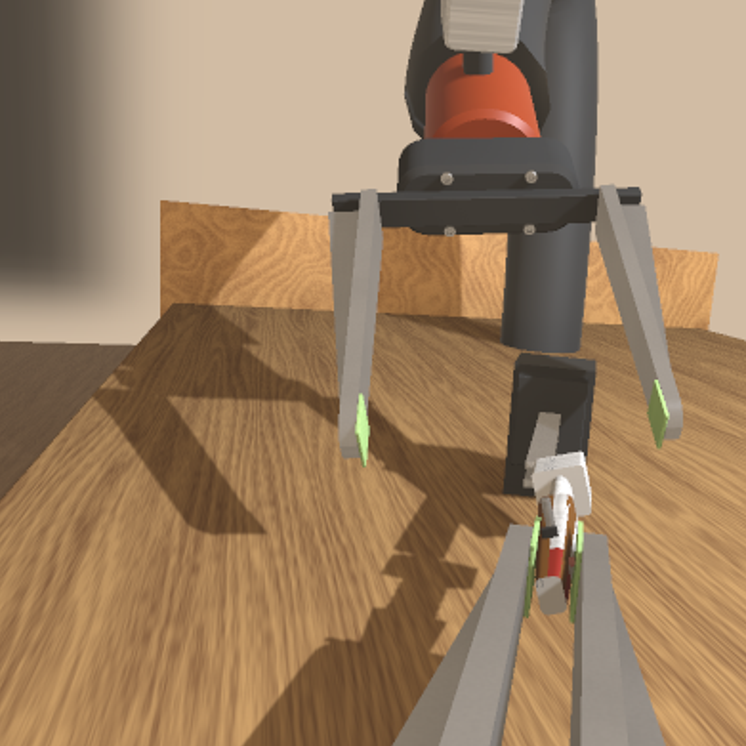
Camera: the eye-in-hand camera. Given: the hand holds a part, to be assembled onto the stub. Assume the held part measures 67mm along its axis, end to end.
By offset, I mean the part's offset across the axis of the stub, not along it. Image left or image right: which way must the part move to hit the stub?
Image left
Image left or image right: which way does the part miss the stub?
Image right
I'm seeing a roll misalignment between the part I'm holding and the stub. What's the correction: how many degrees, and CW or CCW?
17° CW
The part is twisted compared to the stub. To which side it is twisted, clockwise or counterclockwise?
Counterclockwise
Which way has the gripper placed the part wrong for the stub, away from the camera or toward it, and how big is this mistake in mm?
Toward the camera, 1.8 mm.
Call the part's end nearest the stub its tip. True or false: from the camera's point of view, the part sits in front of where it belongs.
True
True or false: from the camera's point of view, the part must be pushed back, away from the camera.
True
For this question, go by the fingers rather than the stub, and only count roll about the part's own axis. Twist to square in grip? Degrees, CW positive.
+17°
